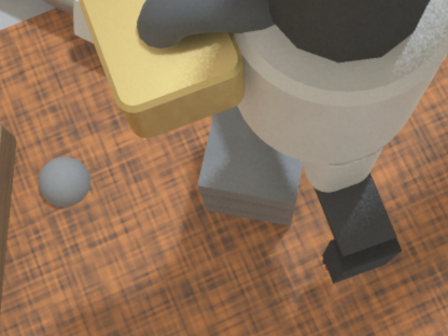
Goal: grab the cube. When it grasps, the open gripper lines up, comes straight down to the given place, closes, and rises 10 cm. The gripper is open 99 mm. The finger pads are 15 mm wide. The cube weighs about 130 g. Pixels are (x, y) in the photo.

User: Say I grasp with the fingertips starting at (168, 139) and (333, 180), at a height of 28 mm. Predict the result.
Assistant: It's held firmly, and lifts cleanly.
